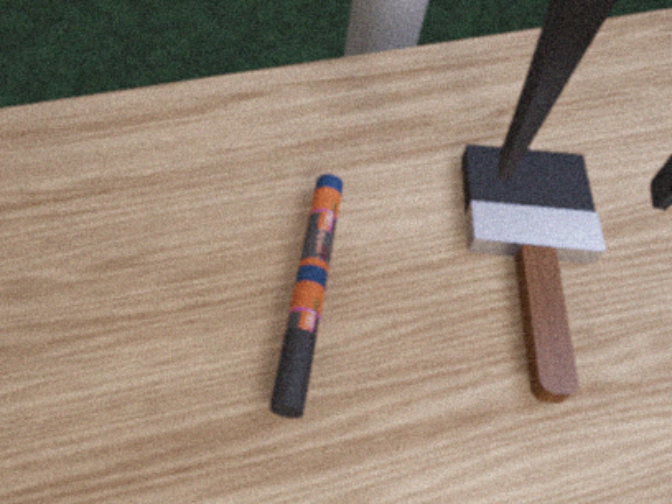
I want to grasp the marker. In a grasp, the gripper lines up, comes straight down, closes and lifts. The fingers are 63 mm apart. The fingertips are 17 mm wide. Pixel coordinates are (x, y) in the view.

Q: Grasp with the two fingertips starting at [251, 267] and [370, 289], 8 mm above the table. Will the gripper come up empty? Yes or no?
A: No
